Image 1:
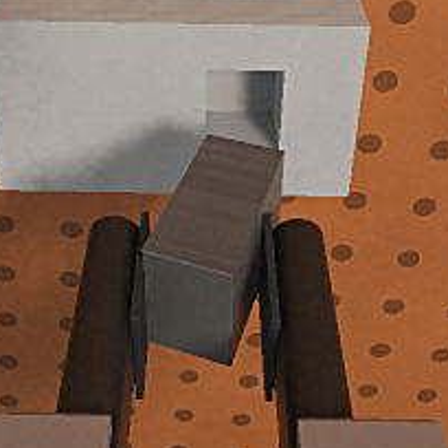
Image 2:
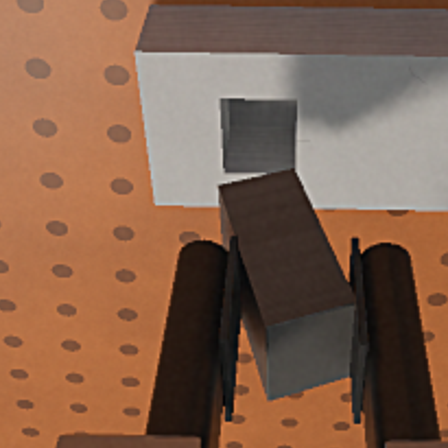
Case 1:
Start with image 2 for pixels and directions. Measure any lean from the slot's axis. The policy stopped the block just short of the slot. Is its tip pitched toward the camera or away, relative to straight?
Its tip is pitched away from the camera.
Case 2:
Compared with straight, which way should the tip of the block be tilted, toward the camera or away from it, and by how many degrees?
Toward the camera, 2°
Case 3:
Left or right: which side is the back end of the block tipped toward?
Right
